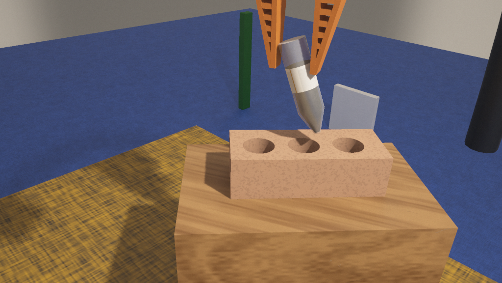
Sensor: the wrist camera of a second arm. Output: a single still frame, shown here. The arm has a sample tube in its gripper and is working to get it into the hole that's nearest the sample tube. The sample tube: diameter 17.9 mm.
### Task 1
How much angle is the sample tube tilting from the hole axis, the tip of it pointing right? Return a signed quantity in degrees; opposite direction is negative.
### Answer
+20

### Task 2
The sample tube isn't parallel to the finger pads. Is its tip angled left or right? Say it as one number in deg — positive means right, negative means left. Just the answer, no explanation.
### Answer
+21

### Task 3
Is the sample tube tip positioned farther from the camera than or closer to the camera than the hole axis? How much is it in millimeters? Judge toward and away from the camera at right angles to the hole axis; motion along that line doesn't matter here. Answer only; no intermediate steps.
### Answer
5.4 mm farther

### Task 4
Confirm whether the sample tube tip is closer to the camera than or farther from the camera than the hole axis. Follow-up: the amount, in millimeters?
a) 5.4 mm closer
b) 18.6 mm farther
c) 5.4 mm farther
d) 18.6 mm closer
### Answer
c

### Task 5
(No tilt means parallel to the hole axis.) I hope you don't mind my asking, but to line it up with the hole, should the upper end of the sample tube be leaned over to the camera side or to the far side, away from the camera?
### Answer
Camera side

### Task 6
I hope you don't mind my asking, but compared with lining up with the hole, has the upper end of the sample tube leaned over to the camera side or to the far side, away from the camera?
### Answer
Far side

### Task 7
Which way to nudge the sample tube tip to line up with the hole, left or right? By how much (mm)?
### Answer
8.1 mm left

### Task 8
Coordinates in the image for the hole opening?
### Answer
(303, 145)

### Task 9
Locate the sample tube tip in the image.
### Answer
(317, 132)

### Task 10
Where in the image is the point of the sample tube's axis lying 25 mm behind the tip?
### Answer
(307, 98)

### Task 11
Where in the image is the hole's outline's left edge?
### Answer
(288, 143)

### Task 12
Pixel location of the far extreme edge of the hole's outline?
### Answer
(304, 138)

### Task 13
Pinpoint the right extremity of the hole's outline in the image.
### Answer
(319, 146)

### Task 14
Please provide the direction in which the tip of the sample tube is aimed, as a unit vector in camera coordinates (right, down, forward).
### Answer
[0.30, 0.90, 0.32]

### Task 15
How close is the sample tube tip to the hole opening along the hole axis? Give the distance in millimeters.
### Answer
8.0 mm

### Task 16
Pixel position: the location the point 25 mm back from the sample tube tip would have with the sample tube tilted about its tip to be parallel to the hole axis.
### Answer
(321, 98)

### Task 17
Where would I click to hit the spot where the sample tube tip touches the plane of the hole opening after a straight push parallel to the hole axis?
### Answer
(316, 142)
